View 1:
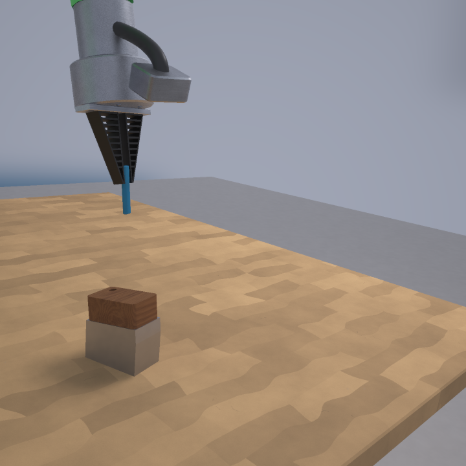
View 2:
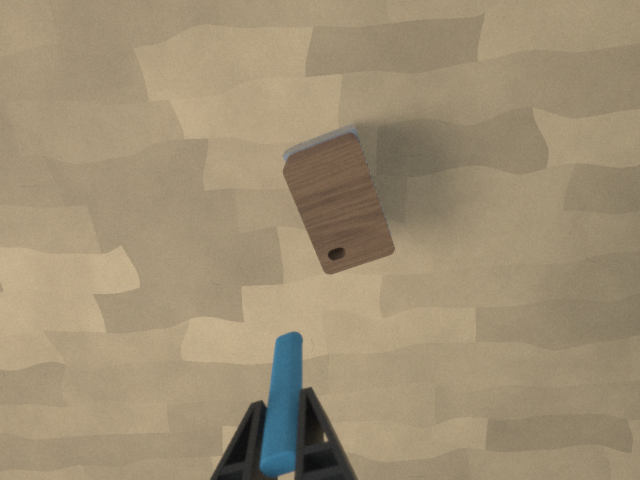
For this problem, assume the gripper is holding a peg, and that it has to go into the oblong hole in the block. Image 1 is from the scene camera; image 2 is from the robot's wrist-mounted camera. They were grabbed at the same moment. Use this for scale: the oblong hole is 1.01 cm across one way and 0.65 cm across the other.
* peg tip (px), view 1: (126, 213)
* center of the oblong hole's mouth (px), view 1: (112, 289)
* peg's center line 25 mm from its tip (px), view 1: (125, 191)
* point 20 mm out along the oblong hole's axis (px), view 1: (111, 272)
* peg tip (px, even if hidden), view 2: (289, 340)
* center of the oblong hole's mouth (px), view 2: (336, 253)
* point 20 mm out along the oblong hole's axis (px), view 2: (338, 270)
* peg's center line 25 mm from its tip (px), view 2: (285, 387)
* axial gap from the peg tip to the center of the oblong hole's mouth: 84 mm
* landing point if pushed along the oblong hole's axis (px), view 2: (301, 243)
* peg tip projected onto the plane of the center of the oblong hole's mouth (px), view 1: (130, 287)
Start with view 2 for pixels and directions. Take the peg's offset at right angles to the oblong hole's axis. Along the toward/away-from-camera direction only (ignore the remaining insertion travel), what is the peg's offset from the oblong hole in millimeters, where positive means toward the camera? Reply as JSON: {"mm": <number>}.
{"mm": 5}
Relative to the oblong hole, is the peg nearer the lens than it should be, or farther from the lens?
Nearer
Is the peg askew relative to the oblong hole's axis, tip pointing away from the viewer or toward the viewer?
away
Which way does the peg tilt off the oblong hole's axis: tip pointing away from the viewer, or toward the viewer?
away
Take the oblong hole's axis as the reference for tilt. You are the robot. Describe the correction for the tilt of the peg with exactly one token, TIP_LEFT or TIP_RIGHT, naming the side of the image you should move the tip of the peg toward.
TIP_RIGHT
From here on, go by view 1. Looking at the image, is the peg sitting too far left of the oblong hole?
No
